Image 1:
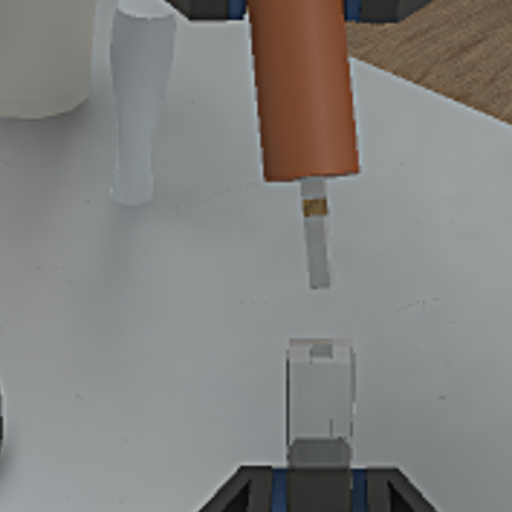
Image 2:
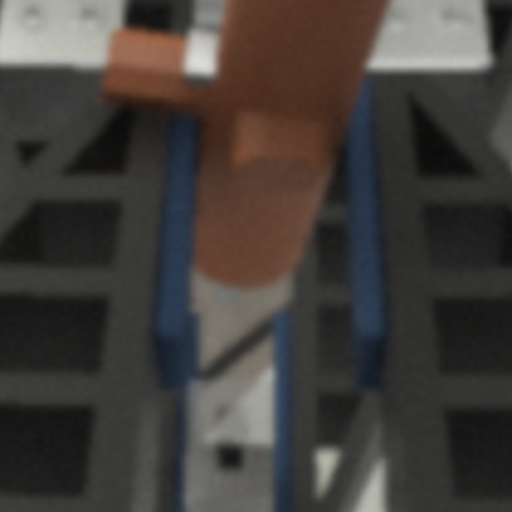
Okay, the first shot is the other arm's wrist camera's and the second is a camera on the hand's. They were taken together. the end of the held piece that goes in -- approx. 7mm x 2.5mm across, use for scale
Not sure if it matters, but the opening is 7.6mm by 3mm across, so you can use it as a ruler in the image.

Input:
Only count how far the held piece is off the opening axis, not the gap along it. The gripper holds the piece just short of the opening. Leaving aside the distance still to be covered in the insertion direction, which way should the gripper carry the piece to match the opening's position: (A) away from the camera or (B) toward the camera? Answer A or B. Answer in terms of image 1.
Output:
A
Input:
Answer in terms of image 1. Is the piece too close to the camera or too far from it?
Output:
Too close
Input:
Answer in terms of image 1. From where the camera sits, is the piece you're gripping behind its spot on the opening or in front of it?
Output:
In front
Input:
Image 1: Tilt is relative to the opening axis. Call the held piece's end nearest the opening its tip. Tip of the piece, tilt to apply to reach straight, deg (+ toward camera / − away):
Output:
-9°
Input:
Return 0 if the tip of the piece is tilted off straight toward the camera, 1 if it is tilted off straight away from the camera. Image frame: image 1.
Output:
0
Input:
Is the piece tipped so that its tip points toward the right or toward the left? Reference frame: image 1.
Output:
Its tip points toward the right.
